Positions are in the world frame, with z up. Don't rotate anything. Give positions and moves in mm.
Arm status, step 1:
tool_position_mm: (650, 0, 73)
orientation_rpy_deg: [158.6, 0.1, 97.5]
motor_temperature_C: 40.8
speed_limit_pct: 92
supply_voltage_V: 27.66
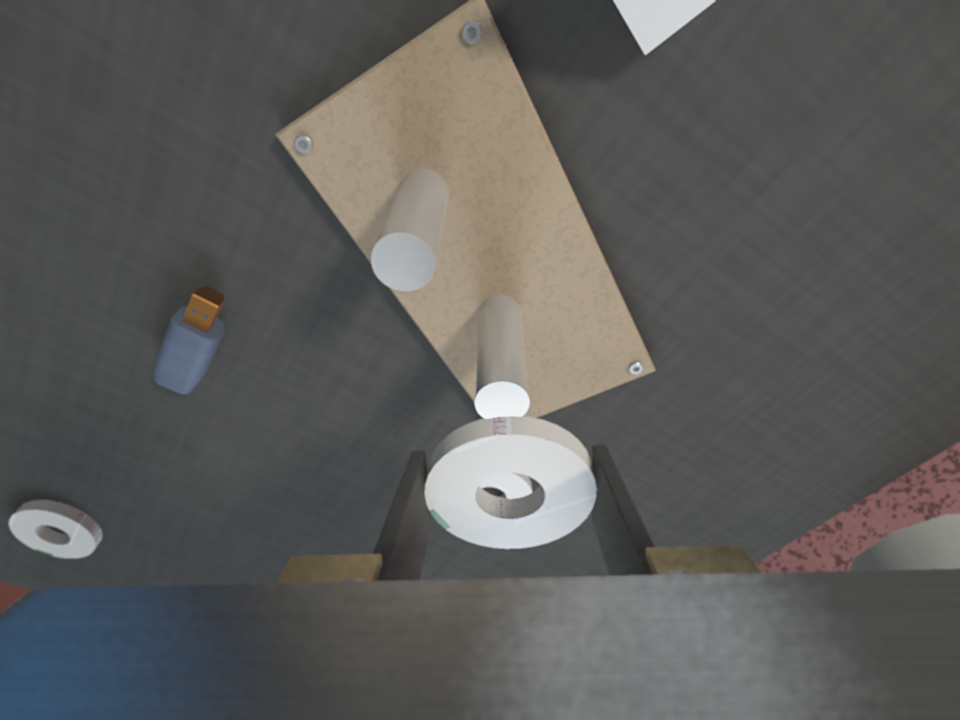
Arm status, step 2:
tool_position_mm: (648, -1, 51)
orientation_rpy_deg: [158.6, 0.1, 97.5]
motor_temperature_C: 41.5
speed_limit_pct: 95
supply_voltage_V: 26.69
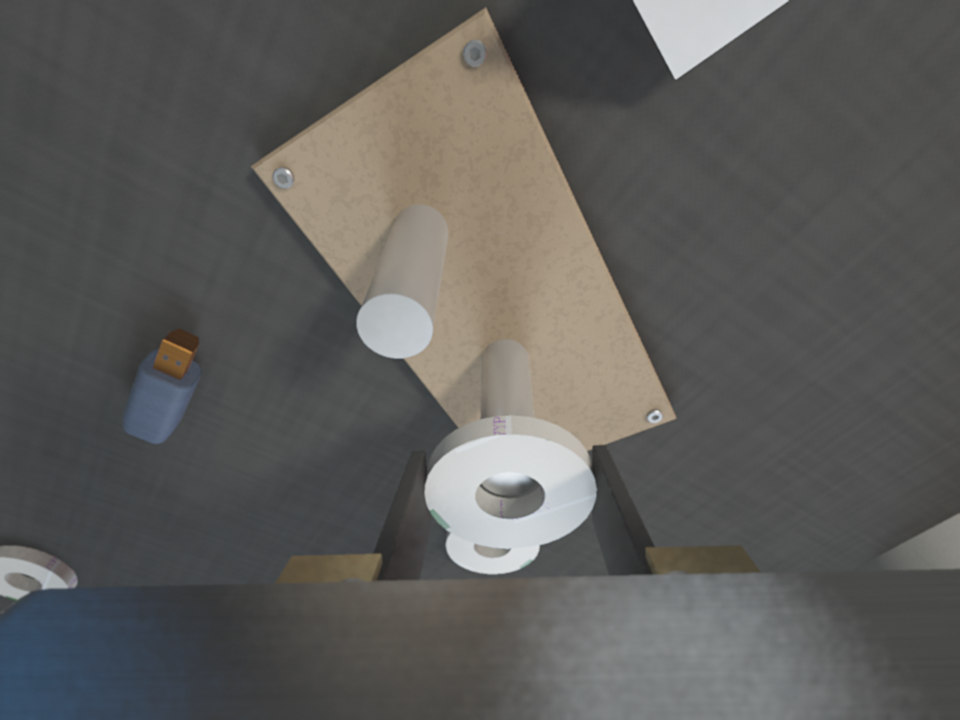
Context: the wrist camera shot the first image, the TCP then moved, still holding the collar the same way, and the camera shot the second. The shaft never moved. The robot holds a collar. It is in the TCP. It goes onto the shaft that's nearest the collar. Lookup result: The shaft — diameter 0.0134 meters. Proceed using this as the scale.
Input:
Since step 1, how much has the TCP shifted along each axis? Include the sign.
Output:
(-2, -1, -22)
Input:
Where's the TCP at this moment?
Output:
(648, -1, 51)
